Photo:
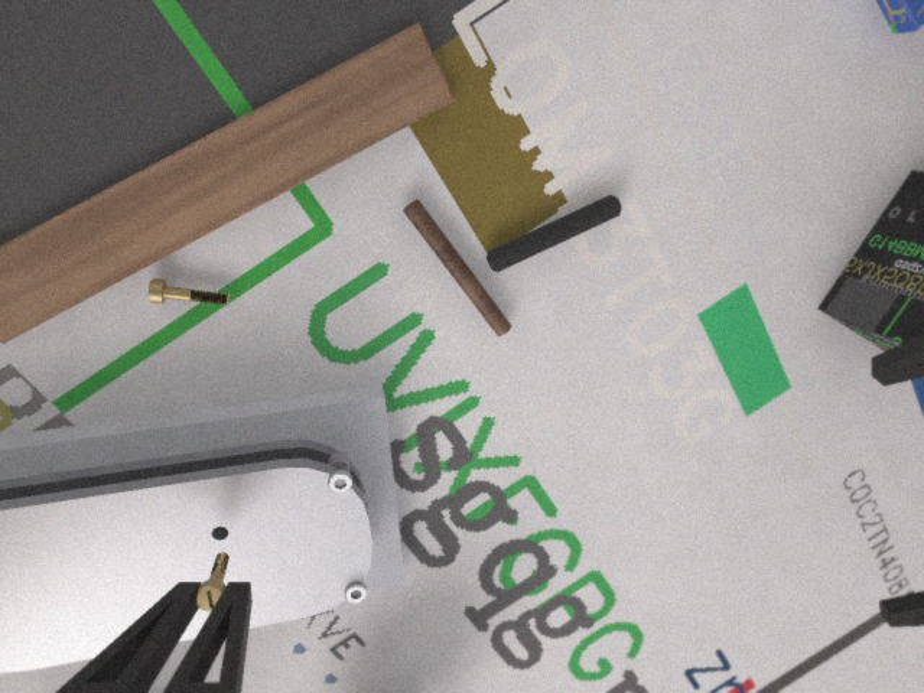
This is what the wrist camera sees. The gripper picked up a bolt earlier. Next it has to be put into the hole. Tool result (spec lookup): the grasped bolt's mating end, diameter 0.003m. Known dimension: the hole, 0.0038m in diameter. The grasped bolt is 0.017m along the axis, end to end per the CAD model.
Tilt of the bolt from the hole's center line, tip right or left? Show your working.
Tip at (222, 558)
10 mm back along its center line: (215, 581)
If it were straight, that would be at (216, 588)
The difference has a component of 2.1 px left
At about 5.04 px/mm, that's 2.1 / 5.04 = 0.4 mm
Its tail end leans asin(0.4 / 10) = 2° that way, so its tip points right
Answer: Right

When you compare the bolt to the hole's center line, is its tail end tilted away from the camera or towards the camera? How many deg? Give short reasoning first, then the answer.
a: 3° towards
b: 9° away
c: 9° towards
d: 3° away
If it were straight, the bolt would be seen about 37° from end-on
It's seen about 28° from end-on
Its tail end leans 37 - 28 = 9° towards the camera, so its tip points away from the camera
Answer: c

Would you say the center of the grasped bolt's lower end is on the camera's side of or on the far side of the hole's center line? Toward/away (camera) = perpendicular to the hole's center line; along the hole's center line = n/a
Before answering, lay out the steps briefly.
Tip at (222, 558), hole at (220, 533)
Gap along the axis ≈ 7.8 mm
Pushed straight in, it lands at (227, 537)
Its miss has a component of 2.9 px away from the camera
Scale that way ≈ 3.72 px/mm
Offset = 2.9 / 3.72 = 0.8 mm
Answer: Far side
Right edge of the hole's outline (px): (228, 534)
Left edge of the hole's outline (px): (211, 532)
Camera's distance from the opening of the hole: 17.0 cm
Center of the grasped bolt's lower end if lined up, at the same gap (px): (215, 554)
